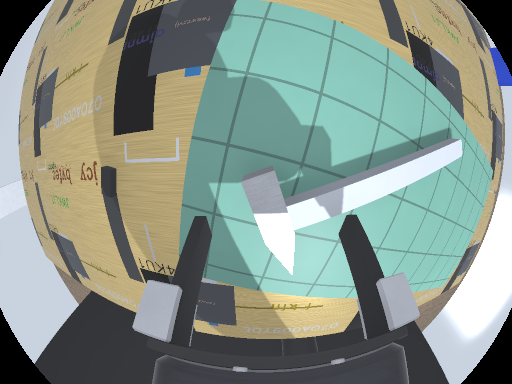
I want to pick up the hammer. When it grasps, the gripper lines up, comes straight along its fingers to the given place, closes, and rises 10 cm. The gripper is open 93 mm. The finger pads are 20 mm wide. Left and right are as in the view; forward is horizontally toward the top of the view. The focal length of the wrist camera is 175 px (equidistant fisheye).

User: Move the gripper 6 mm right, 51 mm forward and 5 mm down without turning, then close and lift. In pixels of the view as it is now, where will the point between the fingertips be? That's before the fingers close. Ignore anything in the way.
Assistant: (290, 148)

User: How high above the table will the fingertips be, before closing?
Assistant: 25 mm

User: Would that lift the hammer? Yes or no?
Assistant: No
